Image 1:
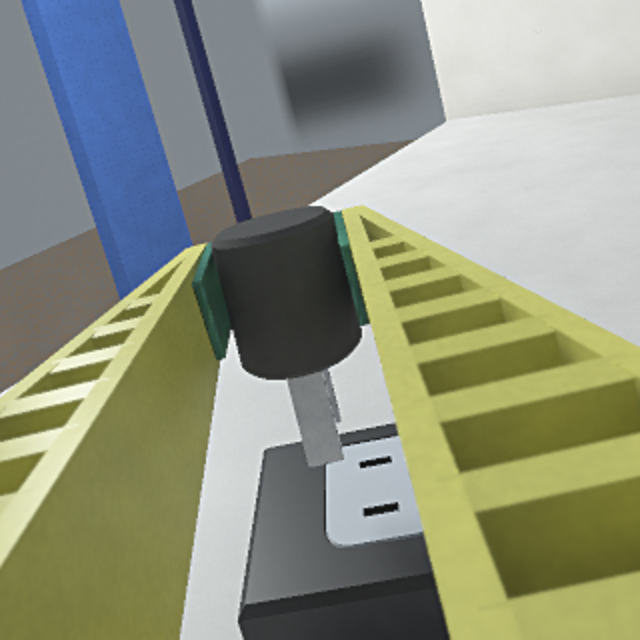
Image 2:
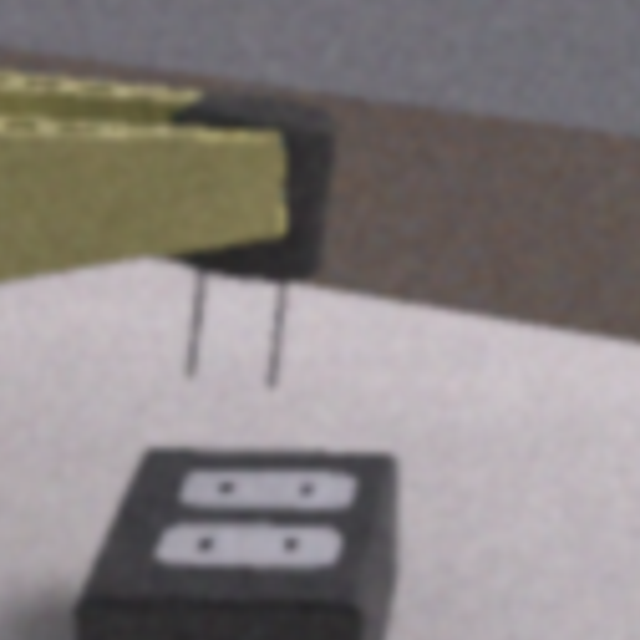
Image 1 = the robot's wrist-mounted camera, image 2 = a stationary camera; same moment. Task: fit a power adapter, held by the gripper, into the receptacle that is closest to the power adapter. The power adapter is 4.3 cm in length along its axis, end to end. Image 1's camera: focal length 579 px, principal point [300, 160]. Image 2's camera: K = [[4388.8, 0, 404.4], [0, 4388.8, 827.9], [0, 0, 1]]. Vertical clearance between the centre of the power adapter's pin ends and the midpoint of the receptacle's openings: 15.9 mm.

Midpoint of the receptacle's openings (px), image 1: [378, 484]
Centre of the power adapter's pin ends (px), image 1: [326, 442]
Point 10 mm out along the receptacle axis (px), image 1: [366, 441]
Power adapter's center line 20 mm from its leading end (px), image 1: [300, 340]
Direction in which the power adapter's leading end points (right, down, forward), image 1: [0.24, 0.97, 0.06]
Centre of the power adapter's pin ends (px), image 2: [231, 378]
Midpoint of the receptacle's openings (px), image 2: [266, 488]
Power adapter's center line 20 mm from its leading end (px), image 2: [245, 253]
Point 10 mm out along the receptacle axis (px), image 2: [266, 426]
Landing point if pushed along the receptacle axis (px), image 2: [232, 477]
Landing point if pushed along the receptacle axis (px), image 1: [346, 514]
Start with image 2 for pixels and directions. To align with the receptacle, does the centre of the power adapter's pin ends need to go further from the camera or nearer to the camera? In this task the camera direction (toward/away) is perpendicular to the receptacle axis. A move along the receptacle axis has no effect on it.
Nearer
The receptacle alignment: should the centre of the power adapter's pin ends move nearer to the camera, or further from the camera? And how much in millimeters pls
7 mm nearer
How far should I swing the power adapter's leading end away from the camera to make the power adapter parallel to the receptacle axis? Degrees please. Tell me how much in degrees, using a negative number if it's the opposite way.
-1
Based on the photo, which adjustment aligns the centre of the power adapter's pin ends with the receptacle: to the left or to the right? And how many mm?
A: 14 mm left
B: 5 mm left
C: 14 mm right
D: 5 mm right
D
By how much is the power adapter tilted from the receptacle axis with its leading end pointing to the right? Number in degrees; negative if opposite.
-7
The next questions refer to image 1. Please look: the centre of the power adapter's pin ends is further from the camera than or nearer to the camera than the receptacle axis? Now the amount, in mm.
5 mm nearer
